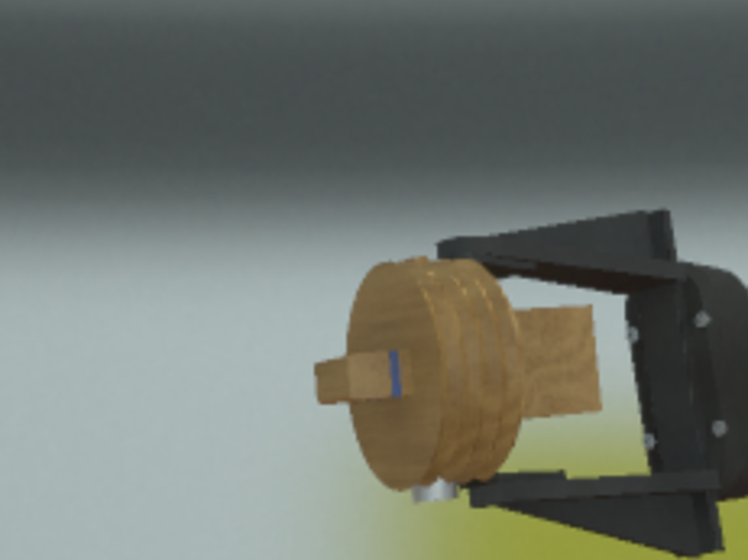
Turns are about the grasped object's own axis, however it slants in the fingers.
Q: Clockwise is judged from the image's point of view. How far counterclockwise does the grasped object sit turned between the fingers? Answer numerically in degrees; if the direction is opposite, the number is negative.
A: -6
